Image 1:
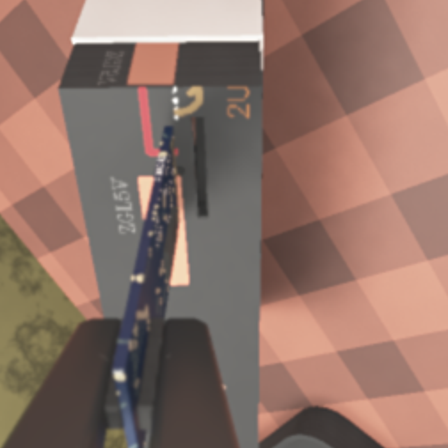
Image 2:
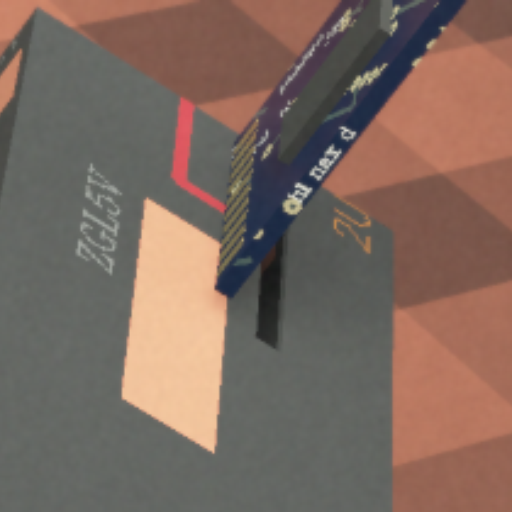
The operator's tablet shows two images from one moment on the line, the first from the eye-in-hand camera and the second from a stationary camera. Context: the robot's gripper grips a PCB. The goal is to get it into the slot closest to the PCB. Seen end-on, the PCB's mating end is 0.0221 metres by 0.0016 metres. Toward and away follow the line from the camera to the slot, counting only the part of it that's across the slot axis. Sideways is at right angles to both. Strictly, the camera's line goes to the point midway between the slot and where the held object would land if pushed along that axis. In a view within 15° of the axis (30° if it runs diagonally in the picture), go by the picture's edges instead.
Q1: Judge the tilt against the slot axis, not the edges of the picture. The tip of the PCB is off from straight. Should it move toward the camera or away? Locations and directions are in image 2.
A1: toward
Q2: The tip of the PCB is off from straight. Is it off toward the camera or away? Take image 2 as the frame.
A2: away
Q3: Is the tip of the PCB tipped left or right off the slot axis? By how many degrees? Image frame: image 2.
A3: right, 2 deg
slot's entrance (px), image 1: [200, 170]
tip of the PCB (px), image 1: [172, 175]
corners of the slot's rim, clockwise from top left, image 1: [191, 118], [202, 117], [207, 217], [198, 217]
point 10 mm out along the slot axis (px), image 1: [198, 199]
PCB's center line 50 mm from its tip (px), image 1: [137, 368]
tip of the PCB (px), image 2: [231, 219]
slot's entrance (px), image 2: [273, 267]
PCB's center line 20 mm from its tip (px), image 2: [376, 32]
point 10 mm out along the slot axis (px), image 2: [348, 179]
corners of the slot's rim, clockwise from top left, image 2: [267, 189], [287, 202], [278, 349], [258, 336]
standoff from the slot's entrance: 1.7 mm
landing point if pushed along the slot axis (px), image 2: [219, 234]
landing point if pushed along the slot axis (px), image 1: [173, 171]
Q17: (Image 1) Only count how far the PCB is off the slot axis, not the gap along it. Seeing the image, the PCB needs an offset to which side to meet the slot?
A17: The right
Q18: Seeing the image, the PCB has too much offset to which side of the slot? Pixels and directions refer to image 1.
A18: The left
